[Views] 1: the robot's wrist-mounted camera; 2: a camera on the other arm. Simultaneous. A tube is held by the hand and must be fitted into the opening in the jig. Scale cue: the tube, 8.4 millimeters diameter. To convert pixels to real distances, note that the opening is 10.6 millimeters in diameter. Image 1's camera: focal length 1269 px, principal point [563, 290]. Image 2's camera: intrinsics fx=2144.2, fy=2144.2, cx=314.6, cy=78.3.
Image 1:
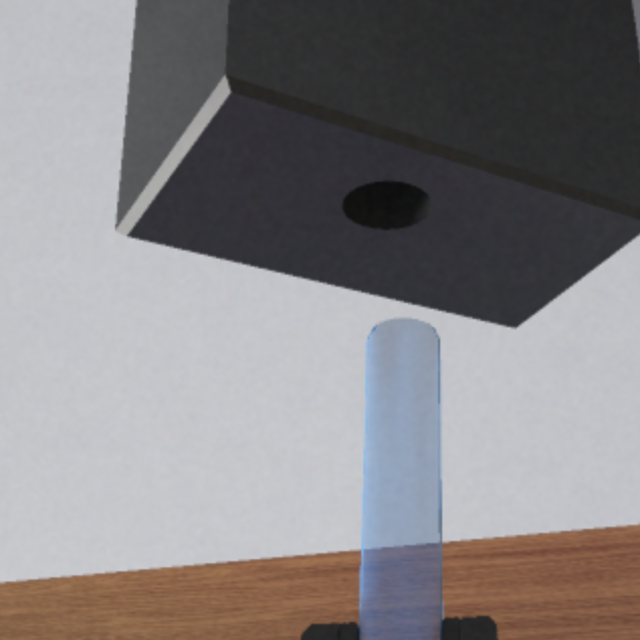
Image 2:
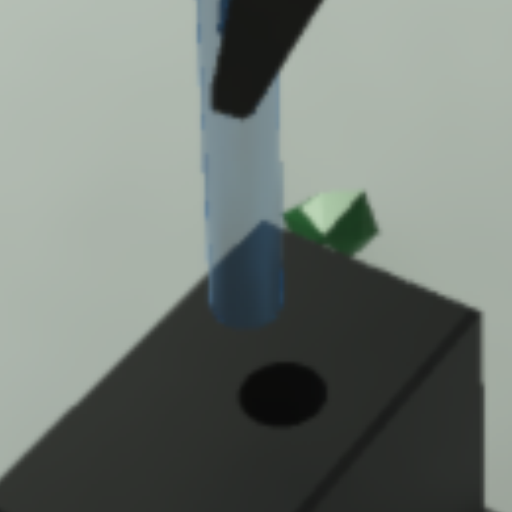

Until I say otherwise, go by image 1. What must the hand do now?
Tilt the tube's back end 2° right and 3° away from the camera, pivoting on its leading end. Shift the tube 0.14 cm left and 0.31 cm toward the camera. Then slide it straight in.
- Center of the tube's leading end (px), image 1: [403, 334]
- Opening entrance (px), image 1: [387, 206]
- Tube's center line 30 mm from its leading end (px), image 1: [401, 588]
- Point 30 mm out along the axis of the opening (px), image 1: [393, 441]
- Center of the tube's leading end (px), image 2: [246, 307]
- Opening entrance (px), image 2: [282, 394]
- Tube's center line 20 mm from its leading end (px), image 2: [242, 169]
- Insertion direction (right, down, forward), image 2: [0.05, 0.79, 0.61]
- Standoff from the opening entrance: 1.56 cm
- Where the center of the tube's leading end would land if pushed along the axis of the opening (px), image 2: [255, 402]
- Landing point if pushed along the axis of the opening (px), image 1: [399, 219]
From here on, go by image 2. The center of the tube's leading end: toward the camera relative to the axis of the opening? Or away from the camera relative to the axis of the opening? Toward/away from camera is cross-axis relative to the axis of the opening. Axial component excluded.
Toward
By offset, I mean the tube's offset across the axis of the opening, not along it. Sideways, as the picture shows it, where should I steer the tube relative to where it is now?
Further right
